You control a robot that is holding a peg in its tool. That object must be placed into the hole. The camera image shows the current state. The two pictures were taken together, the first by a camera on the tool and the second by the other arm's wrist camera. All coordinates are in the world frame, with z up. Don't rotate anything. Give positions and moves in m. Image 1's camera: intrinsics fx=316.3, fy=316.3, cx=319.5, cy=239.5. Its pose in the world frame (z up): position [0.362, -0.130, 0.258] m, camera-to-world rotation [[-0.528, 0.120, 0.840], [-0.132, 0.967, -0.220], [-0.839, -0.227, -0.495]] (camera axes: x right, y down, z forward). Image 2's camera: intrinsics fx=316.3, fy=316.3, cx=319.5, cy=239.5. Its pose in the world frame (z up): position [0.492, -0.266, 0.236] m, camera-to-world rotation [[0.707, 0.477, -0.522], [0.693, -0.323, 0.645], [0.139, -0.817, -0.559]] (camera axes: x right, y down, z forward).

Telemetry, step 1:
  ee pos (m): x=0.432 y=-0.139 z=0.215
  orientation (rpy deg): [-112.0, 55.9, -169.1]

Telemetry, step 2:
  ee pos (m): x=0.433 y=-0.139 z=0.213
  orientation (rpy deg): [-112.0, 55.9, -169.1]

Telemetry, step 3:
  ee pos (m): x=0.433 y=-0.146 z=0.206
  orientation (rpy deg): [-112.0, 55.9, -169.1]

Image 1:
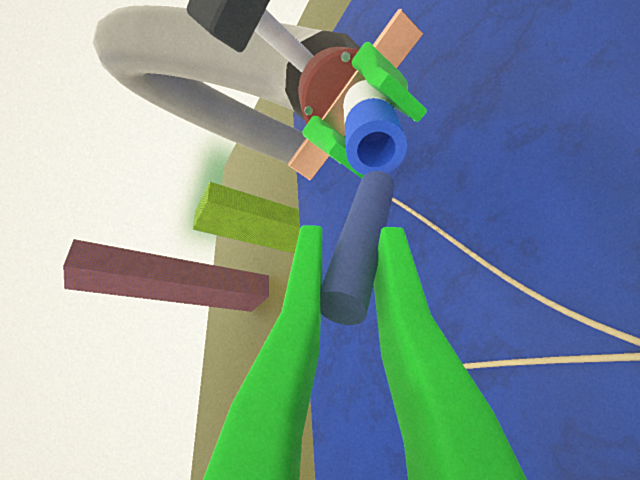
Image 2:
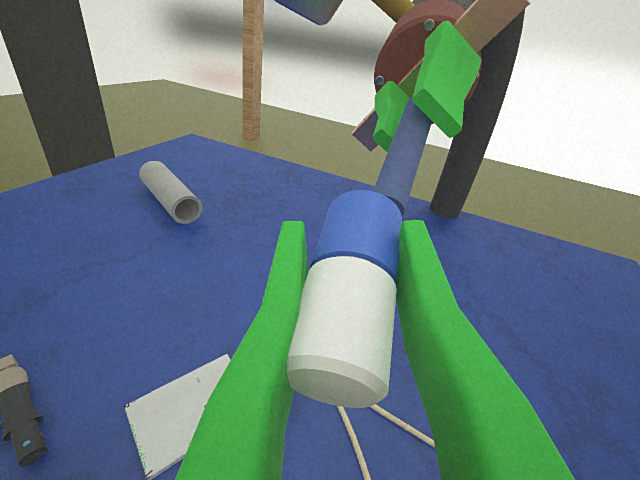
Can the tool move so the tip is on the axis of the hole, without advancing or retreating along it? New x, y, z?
x=0.428 y=-0.151 z=0.210
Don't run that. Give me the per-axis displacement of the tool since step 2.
x=0.000 y=-0.007 z=-0.007
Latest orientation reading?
[-112.0, 55.9, -169.1]
